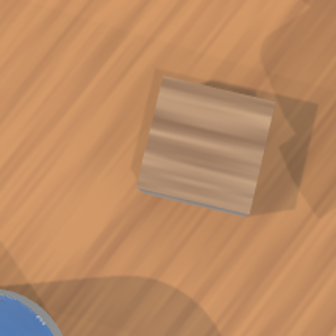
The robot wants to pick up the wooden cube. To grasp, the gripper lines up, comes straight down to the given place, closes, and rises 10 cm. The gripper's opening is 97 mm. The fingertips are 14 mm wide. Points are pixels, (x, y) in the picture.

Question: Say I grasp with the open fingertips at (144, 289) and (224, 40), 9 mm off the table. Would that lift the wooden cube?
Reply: Yes
